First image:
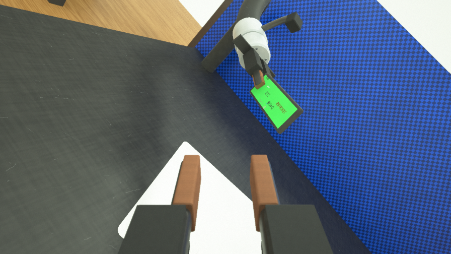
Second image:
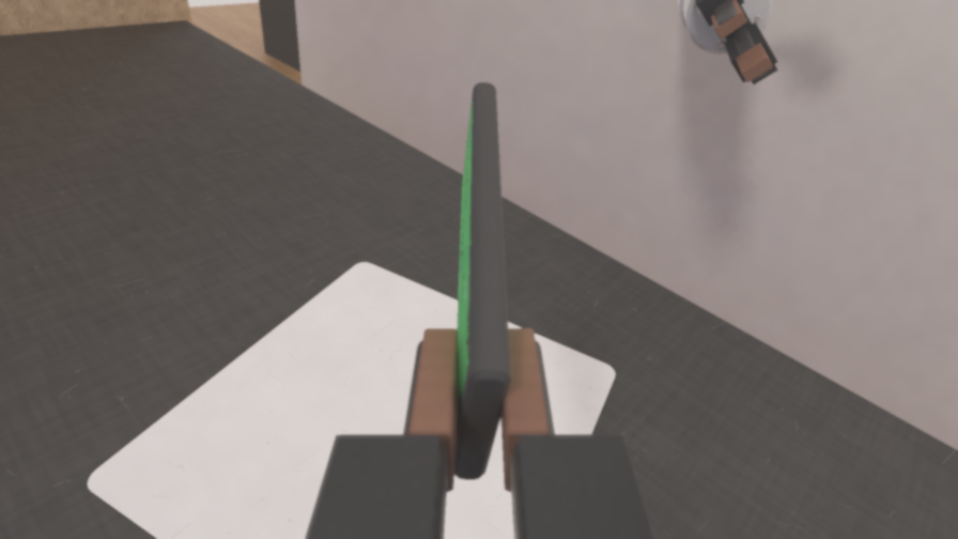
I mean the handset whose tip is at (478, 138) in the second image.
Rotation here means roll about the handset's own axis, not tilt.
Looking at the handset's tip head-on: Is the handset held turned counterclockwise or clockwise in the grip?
Counterclockwise
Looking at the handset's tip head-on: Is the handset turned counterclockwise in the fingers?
Yes
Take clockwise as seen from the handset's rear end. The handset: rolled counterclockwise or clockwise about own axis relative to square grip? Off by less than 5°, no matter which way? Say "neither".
Clockwise
